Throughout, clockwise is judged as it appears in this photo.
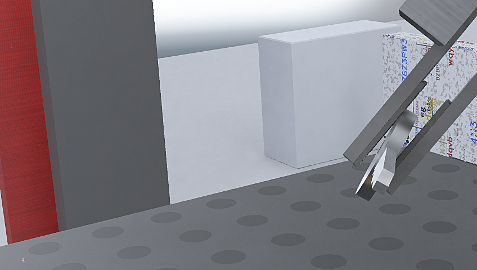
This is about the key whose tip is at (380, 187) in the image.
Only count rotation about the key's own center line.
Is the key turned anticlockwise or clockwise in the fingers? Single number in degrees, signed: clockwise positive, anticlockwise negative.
-10
